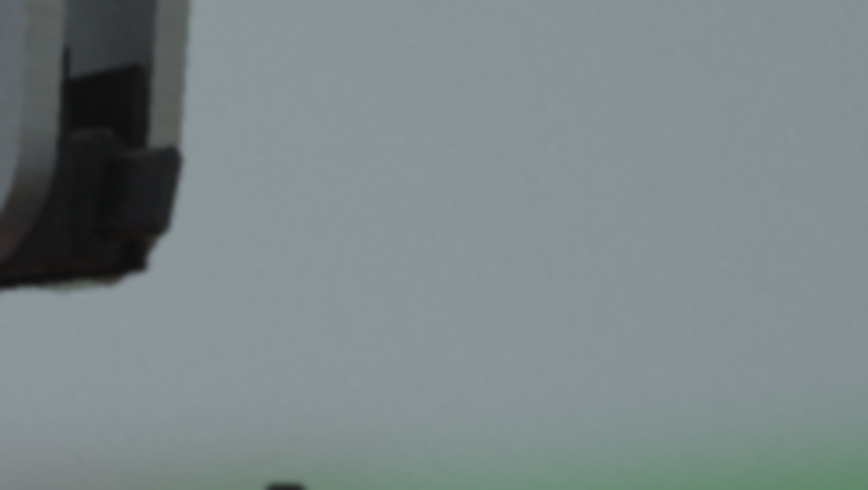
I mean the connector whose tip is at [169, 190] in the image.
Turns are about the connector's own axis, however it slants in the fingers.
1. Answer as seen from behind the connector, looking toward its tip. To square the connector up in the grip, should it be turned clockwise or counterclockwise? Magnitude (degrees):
Clockwise, 16.5°
